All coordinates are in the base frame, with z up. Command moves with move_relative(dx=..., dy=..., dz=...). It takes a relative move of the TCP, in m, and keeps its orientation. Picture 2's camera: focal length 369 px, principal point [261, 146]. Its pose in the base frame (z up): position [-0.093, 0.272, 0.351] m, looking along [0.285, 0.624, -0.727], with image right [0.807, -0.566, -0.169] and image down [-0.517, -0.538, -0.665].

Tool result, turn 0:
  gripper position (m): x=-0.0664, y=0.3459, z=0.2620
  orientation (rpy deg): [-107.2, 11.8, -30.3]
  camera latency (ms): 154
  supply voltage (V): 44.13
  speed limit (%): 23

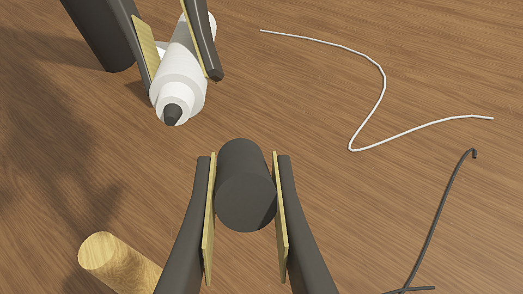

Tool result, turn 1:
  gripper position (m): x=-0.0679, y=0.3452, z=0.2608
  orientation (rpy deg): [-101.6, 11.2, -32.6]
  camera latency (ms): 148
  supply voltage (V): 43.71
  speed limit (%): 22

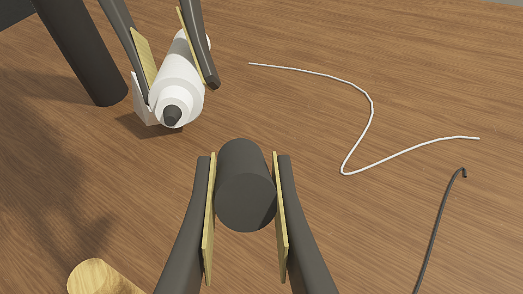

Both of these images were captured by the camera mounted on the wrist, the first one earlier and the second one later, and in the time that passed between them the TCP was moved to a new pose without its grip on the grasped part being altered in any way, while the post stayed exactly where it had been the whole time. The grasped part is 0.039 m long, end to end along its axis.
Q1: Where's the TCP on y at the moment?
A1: 0.3452 m
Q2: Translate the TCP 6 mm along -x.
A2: move_relative(dx=-0.0060, dy=0.0000, dz=0.0000)
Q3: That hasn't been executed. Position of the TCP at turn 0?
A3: x=-0.0664, y=0.3459, z=0.2620
